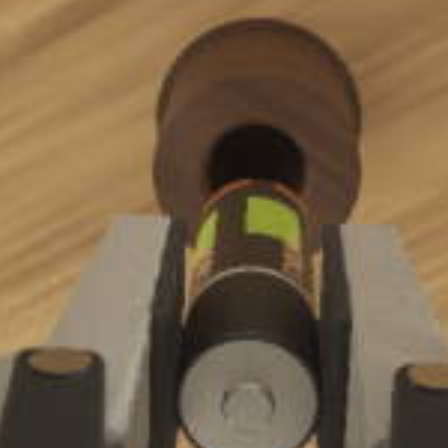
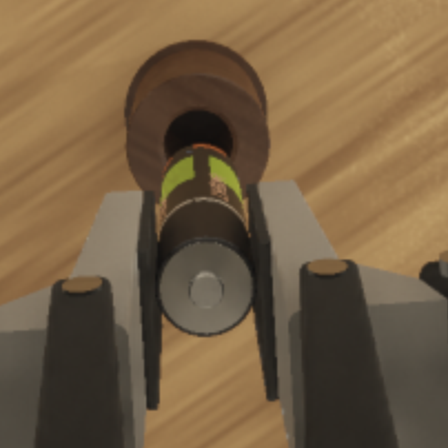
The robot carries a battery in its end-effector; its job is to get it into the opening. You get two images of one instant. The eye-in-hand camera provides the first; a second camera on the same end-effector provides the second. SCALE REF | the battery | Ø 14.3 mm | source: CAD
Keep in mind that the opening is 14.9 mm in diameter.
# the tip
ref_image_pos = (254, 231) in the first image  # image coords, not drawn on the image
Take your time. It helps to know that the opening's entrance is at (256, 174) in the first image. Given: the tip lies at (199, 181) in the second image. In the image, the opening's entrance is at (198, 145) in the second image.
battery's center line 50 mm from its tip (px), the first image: (248, 403)
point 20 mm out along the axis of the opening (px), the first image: (254, 217)
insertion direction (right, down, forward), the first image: [0.03, -0.28, 0.96]
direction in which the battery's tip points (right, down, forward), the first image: [0.03, -0.28, 0.96]
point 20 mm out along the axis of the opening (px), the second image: (199, 172)
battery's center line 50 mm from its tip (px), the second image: (206, 288)
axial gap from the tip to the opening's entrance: 26 mm
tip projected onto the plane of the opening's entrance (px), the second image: (197, 145)
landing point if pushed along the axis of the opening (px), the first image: (257, 174)
